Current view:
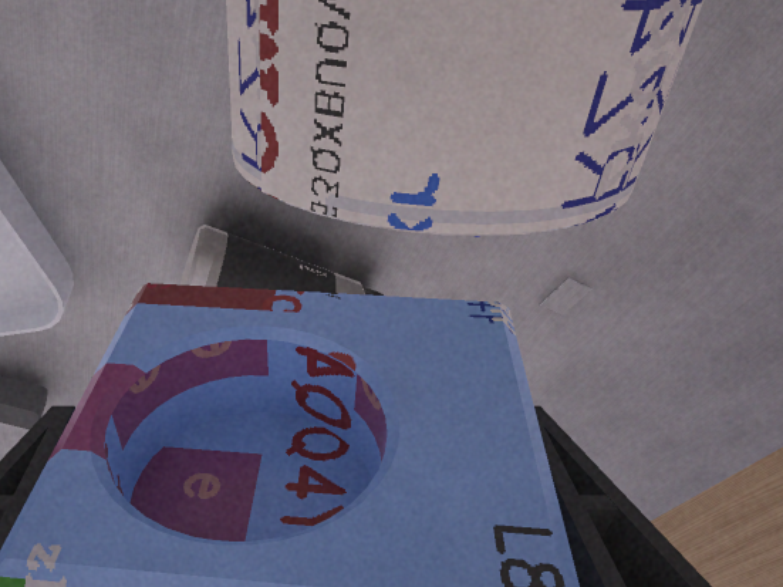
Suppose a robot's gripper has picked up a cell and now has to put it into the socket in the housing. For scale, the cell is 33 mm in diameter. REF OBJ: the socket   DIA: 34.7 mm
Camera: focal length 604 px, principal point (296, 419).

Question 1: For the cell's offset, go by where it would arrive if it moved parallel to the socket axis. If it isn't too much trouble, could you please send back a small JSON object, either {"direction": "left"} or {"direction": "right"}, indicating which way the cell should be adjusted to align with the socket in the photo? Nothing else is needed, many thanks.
{"direction": "left"}
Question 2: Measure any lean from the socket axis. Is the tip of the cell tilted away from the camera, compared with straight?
No
